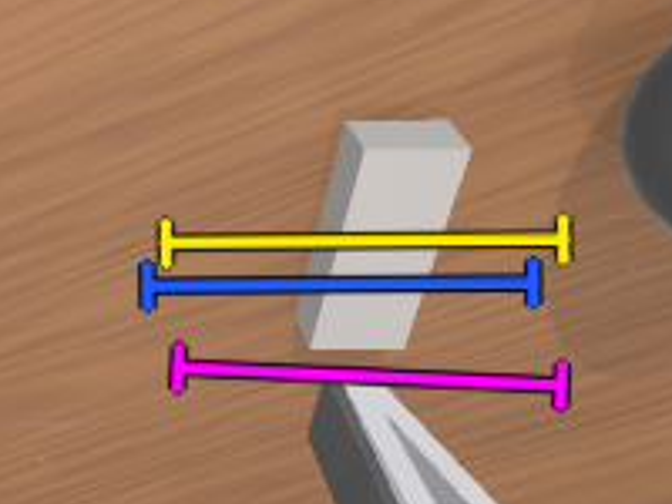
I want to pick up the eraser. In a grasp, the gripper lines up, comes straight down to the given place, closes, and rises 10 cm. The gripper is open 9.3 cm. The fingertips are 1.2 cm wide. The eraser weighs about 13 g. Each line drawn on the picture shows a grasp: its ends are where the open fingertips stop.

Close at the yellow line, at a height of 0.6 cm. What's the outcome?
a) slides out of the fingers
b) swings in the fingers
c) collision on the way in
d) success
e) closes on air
d
